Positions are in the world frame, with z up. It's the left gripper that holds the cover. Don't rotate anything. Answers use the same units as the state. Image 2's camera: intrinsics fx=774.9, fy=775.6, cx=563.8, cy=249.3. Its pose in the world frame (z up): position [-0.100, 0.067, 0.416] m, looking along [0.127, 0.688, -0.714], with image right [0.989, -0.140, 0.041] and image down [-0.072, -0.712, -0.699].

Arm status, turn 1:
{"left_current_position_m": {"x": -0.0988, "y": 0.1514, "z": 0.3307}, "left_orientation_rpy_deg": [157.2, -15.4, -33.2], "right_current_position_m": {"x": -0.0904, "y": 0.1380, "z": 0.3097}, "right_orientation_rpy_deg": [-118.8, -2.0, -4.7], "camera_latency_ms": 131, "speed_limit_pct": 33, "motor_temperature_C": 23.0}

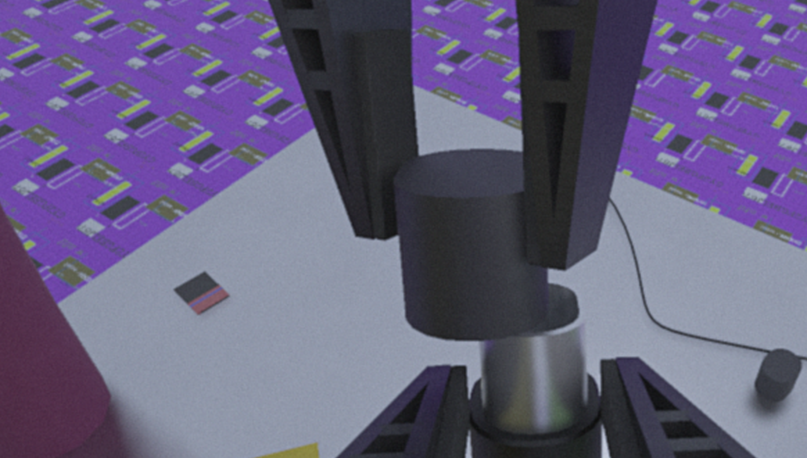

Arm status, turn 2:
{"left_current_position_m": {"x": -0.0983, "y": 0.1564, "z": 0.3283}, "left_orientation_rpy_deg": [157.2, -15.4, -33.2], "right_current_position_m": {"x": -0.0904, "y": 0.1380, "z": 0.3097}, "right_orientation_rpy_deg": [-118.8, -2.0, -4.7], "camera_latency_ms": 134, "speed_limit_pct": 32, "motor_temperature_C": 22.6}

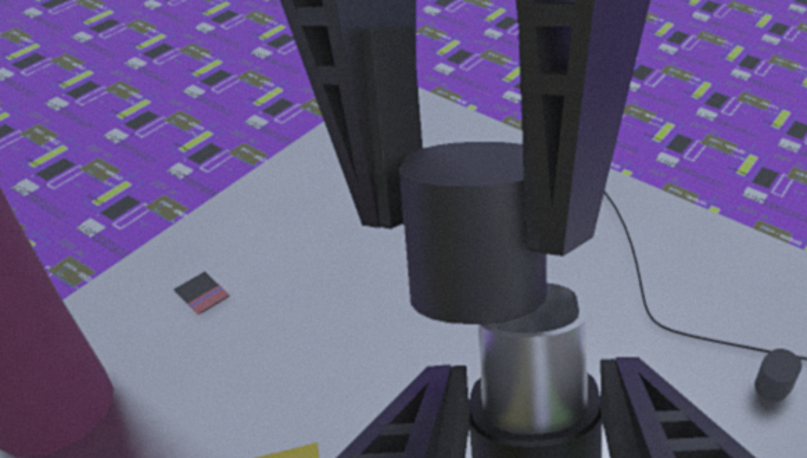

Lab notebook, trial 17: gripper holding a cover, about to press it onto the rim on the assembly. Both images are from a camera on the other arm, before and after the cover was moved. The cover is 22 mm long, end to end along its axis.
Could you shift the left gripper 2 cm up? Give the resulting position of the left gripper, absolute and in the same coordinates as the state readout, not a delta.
{"x": -0.0983, "y": 0.1564, "z": 0.3483}
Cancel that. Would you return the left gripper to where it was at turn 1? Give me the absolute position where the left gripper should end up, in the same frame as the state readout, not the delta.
{"x": -0.0988, "y": 0.1514, "z": 0.3307}
